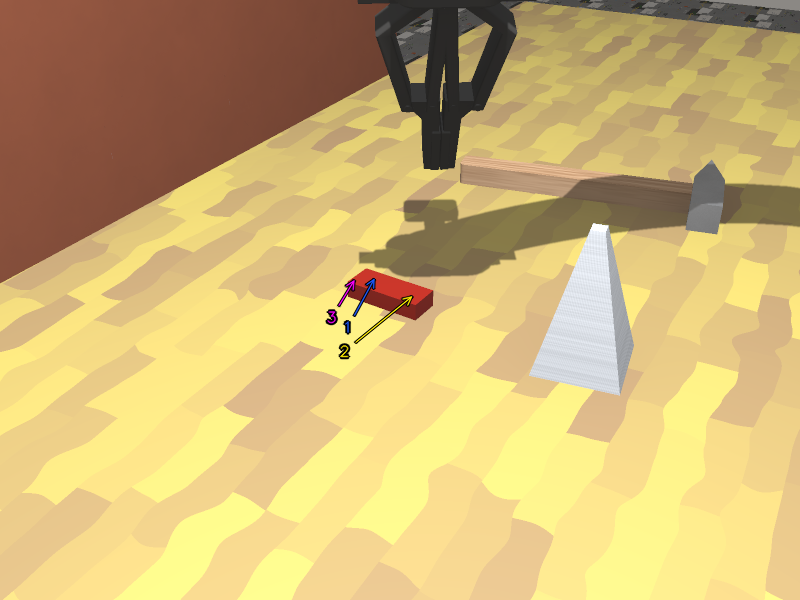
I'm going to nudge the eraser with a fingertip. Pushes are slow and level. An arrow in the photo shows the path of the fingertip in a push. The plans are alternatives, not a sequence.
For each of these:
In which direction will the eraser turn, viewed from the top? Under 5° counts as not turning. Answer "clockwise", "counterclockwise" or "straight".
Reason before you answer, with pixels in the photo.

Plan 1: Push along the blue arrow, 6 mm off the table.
Center of mass: (390, 293)
Path: (354, 315) to (373, 279)
Looking along the push, its line passes 16 mm left of the center of mass.
Pushing on the left turns it clockwise.
Answer: clockwise

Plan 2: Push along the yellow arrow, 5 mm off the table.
Center of mass: (390, 293)
Path: (355, 342) to (411, 297)
Looking along the push, its line passes 14 mm right of the center of mass.
Pushing on the right turns it counterclockwise.
Answer: counterclockwise
